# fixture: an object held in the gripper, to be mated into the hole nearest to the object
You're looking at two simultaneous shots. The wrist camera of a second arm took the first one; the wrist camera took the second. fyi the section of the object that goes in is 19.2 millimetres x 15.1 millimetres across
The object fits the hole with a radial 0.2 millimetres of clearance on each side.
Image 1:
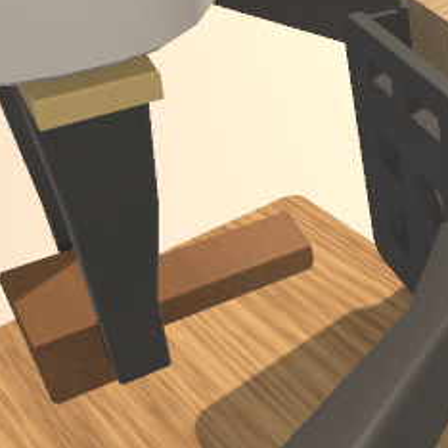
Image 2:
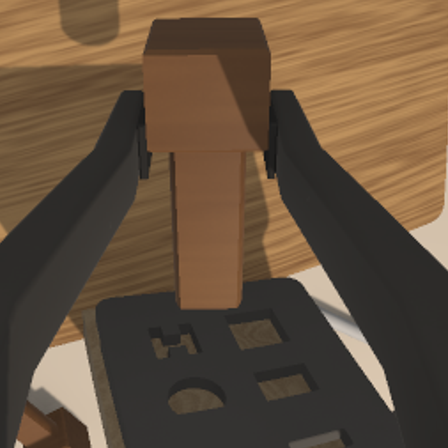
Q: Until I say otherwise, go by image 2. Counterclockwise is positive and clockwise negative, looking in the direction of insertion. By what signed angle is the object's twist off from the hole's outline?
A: -17°

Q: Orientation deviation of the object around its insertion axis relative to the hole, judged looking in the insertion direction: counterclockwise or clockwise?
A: clockwise

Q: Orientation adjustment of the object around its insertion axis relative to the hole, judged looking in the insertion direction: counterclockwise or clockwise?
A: counterclockwise

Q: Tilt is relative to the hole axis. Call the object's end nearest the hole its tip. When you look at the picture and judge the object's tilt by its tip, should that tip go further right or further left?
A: The tip should go further left.

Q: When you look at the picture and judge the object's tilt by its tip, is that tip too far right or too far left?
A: The tip is too far right.

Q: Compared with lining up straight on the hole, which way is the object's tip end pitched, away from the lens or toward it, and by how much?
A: Away from the lens, 3°

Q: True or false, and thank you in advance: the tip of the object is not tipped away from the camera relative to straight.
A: False
